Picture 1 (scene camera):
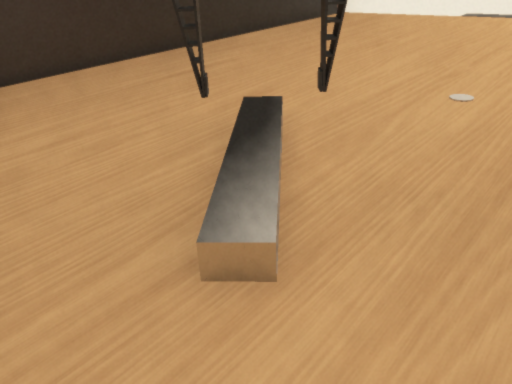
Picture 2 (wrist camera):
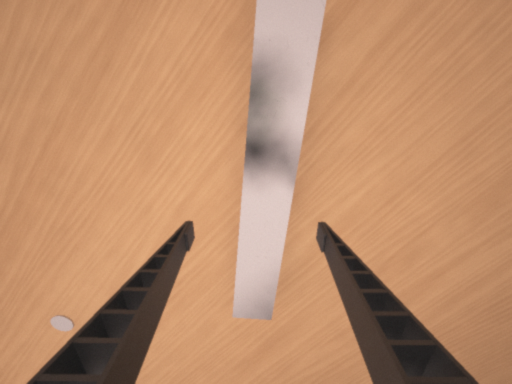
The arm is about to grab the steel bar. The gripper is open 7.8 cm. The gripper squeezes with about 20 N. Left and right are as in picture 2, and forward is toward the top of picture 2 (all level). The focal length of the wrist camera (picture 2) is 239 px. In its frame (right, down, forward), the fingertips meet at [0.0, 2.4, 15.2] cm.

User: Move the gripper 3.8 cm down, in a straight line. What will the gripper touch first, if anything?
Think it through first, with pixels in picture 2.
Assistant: Path of the gripper's tip: [255, 229] to [255, 203]
Height above the table: 6.2 cm to 2.4 cm
Nothing is in the way.
Answer: Nothing

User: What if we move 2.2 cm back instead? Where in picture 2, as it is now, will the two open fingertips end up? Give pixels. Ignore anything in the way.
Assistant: [197, 257] and [313, 258]

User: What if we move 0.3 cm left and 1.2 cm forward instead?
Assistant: [187, 212] and [314, 213]

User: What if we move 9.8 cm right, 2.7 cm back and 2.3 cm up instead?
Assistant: [355, 289] and [486, 290]
